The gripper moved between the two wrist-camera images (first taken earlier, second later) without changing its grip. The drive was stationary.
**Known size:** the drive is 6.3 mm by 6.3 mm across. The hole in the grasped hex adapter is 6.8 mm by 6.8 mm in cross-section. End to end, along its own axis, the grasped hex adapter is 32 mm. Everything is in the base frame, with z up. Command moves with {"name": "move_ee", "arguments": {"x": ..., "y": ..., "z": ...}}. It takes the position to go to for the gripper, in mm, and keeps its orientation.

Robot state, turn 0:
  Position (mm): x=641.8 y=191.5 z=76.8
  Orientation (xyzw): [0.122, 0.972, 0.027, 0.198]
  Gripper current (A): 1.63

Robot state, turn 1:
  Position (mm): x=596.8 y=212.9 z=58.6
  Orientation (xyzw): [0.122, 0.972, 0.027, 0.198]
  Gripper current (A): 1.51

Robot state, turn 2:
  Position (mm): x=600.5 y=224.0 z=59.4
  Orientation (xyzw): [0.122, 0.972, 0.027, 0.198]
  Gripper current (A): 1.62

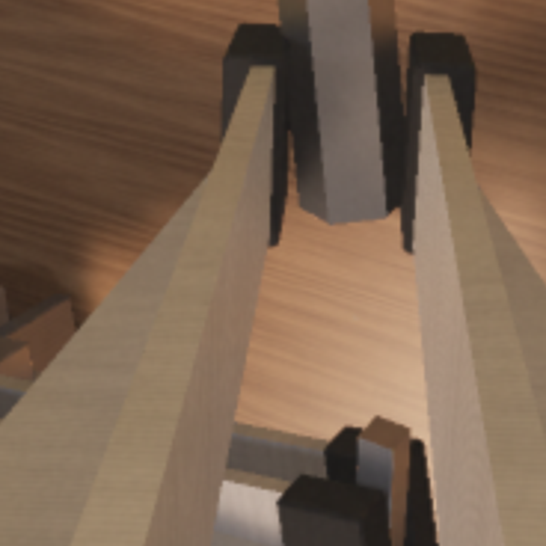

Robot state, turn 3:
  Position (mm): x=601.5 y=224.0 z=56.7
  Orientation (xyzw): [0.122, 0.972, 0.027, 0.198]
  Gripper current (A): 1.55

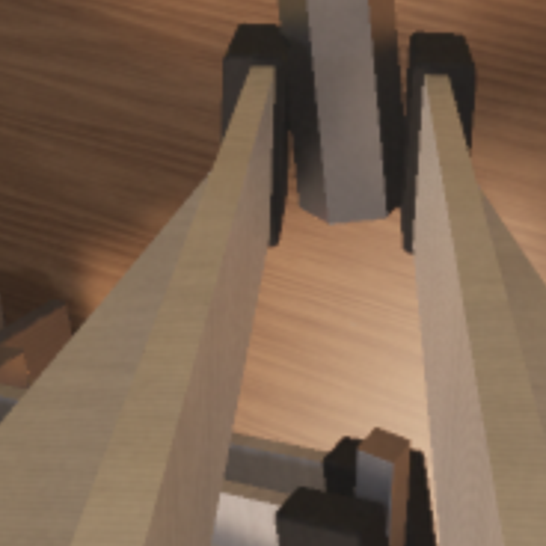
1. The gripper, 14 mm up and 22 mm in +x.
{"name": "move_ee", "arguments": {"x": 623.5, "y": 224.0, "z": 70.7}}

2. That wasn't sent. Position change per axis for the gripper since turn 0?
x=-40.3 y=32.5 z=-20.1
